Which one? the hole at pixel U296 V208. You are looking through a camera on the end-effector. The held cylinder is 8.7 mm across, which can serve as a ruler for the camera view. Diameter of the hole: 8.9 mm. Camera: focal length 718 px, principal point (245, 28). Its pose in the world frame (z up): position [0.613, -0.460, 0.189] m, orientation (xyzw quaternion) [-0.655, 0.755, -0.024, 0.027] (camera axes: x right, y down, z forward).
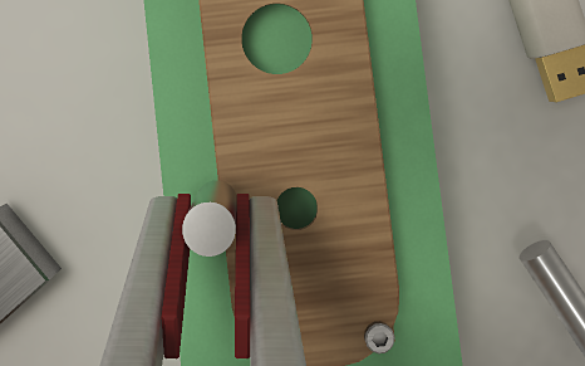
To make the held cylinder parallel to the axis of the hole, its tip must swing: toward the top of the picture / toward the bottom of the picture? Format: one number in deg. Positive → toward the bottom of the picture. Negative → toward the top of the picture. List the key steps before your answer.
Tip at (216, 201)
30 mm back along its center line: (209, 227)
If it were straight, that would be at (207, 231)
The difference has a component of 4.6 px toward the top of the picture
At about 6.14 px/mm, that's 4.6 / 6.14 = 0.7 mm
Its rear end leans asin(0.7 / 30) = 1° that way, so its tip points toward the bottom of the picture
=> -1
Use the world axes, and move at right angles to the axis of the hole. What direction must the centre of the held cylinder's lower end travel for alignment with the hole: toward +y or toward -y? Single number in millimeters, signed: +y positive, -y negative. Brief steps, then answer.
Move to the right ≈ 16.7 mm, along [-0.14, -0.99, 0.00]
Move toward the bottom of the picture ≈ 1.6 mm, along [-0.99, 0.14, 0.00]
y: 16.7 × -0.99 + 1.6 × 0.14 = -16.3 mm
=> -16.3
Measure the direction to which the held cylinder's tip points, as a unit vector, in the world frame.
[-0.02, 0.01, -1.00]
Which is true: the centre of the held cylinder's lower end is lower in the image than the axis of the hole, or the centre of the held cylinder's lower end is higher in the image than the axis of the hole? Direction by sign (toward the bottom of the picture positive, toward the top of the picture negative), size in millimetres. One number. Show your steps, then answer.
Tip at (216, 201), hole at (296, 208)
Gap along the axis ≈ 1.1 mm
Pushed straight in, it lands at (216, 200)
Its miss has a component of 7.9 px toward the top of the picture
Scale that way ≈ 4.86 px/mm
Offset = 7.9 / 4.86 = 1.6 mm
=> -1.6
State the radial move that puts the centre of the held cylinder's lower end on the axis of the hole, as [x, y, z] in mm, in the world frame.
[-3.9, -16.3, 0.0]
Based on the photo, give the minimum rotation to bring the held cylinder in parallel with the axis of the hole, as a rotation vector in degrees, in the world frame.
[-1, -1, 0]
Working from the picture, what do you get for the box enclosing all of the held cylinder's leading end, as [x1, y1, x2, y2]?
[195, 180, 237, 222]
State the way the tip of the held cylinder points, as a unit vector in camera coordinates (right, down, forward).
[0.00, 0.10, 1.00]
